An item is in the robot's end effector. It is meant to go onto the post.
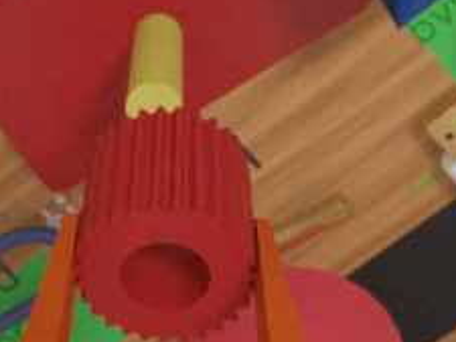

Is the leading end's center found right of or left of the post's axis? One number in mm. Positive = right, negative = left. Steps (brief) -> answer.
Leading end at (168, 171), post at (154, 108)
Gap along the axis ≈ 30.8 mm
Pushed straight on, it lands at (170, 93)
Its miss has a component of 15.9 px right
Scale that way ≈ 4.88 px/mm
Offset = 15.9 / 4.88 = 3.3 mm
Final answer: 3.3
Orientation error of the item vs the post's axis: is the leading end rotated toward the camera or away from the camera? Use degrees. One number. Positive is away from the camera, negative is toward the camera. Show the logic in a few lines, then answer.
If it were straight, the item would be seen about 30° from end-on
It's seen about 41° from end-on
Its tail end leans 41 - 30 = 11° away from the camera, so its leading end points toward the camera
Final answer: -11
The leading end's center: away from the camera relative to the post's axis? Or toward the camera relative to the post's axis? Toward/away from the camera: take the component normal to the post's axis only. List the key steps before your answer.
Leading end at (168, 171), post at (154, 108)
Gap along the axis ≈ 30.8 mm
Pushed straight on, it lands at (170, 93)
Its miss has a component of 15.5 px toward the camera
Scale that way ≈ 4.48 px/mm
Offset = 15.5 / 4.48 = 3.5 mm
Final answer: toward
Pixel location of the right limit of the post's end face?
(182, 109)
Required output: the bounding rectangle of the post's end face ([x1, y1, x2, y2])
[126, 82, 182, 133]
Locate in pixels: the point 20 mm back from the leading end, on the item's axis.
(165, 259)
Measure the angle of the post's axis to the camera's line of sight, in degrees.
27°
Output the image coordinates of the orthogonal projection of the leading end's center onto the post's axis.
(149, 188)
